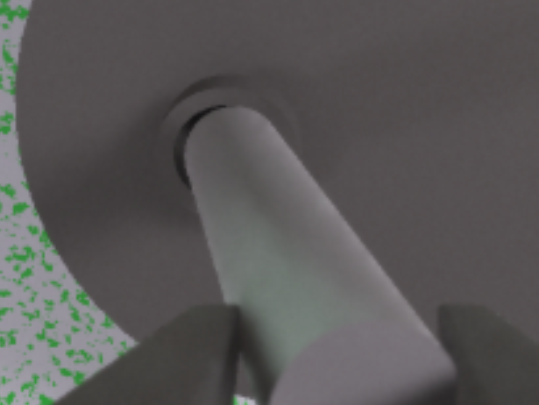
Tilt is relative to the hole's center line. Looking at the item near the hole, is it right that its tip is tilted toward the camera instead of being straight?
No
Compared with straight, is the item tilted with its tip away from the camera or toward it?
It's tilted with its tip away from the camera.
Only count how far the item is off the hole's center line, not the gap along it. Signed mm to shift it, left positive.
1 mm
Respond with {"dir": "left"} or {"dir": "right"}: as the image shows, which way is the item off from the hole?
{"dir": "right"}
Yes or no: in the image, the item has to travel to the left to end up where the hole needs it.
Yes
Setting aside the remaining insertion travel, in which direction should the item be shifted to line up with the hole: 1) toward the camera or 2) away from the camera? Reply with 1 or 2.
2
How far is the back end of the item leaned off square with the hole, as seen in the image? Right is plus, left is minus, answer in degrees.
9°
